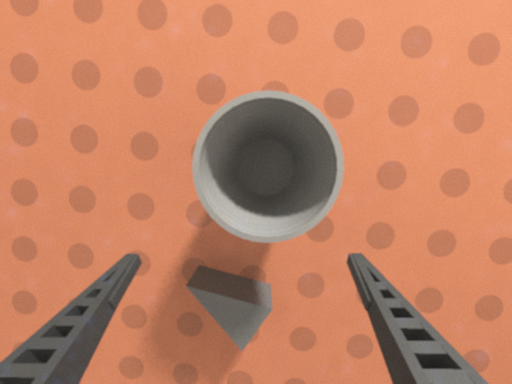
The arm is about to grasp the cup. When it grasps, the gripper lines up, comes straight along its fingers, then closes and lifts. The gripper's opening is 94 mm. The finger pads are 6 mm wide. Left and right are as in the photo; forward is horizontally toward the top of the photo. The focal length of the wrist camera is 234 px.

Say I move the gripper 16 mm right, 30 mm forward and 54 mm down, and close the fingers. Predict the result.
It's held firmly, and lifts cleanly.

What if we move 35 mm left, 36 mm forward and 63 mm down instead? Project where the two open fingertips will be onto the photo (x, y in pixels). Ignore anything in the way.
[135, 174] and [267, 172]

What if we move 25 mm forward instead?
[137, 205] and [349, 203]

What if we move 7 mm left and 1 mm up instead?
[123, 258] and [331, 258]
